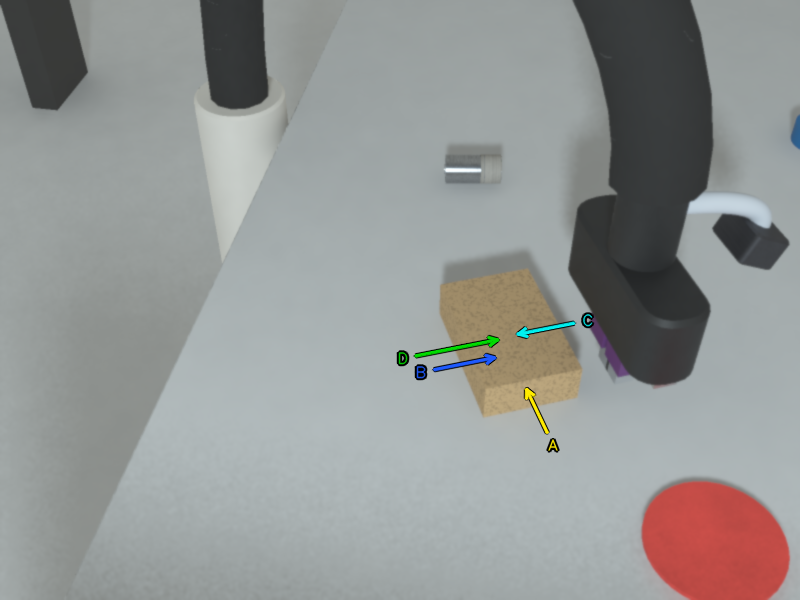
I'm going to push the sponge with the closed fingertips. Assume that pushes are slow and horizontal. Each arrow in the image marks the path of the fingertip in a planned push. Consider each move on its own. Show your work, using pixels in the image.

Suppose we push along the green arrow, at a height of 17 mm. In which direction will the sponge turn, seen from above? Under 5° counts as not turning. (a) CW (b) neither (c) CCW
Center of mass: (506, 339)
Path: (415, 355) to (497, 339)
The line of the push goes through the center of mass.
That leaves almost no lever to turn it.
Answer: b

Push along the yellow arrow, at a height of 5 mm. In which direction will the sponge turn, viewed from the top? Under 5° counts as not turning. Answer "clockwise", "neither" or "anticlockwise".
Center of mass: (506, 339)
Path: (547, 432) to (526, 389)
Looking along the push, its line passes 1 mm right of the center of mass.
That leaves almost no lever to turn it.
Answer: neither
